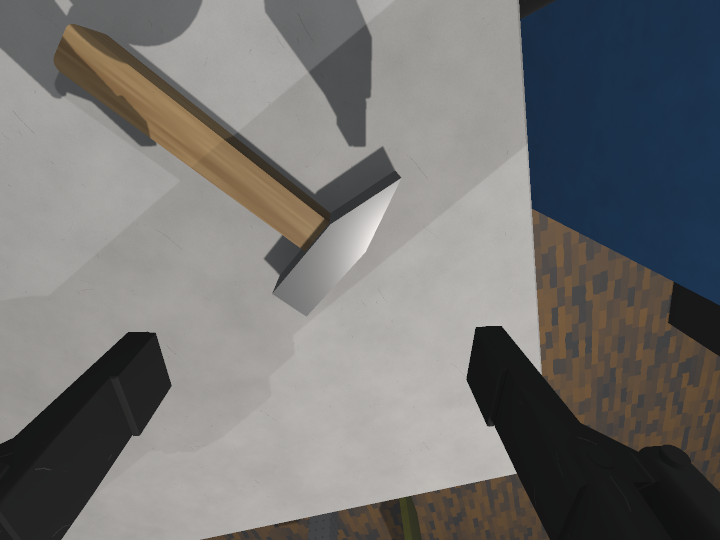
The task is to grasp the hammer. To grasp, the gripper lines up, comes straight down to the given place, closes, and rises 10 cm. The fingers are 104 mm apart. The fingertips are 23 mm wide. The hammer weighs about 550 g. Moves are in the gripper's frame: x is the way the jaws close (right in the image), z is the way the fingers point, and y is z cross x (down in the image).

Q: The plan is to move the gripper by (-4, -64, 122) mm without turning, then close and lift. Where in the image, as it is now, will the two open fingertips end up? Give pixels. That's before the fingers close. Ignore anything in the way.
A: (233, 134) and (410, 134)

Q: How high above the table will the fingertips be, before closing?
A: 6 mm

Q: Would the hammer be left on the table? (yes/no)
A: yes
